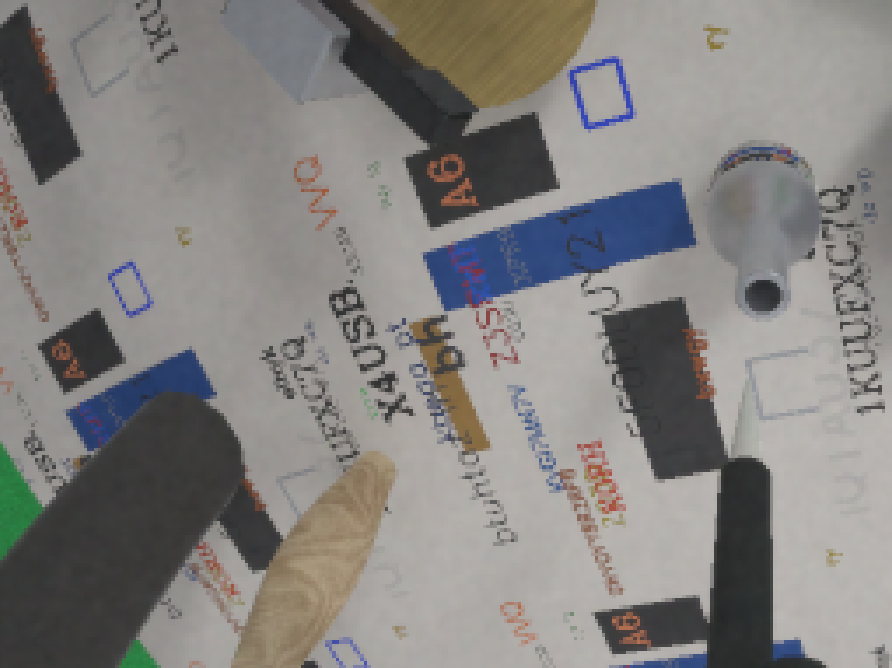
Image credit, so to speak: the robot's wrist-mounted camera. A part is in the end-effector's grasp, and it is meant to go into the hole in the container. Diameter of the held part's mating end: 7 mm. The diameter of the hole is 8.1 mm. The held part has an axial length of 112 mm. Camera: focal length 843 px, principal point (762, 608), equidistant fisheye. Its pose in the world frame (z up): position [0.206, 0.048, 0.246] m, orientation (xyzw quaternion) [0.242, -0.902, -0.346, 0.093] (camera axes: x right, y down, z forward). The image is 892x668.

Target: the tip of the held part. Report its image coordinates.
(748, 382)
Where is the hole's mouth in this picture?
(763, 296)
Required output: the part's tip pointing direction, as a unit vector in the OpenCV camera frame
[0.00, -0.67, 0.74]
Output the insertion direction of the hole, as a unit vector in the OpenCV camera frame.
[0.00, -0.67, 0.74]
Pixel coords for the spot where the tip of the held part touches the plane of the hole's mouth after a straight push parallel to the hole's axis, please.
(748, 366)
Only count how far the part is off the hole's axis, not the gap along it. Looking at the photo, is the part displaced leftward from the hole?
Yes
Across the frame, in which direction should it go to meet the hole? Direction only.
right
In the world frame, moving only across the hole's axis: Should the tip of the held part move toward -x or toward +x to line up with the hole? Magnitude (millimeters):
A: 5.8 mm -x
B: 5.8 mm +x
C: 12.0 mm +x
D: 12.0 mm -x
B
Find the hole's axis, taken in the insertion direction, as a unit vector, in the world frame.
[0.00, 0.00, -1.00]
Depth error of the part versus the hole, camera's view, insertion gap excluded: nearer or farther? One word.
farther
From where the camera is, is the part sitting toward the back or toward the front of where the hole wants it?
back
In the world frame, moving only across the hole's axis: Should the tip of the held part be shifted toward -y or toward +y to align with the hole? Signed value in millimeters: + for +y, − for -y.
-16.4
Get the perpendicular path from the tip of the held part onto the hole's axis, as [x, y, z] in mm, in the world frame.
[5.8, -16.4, 0.0]
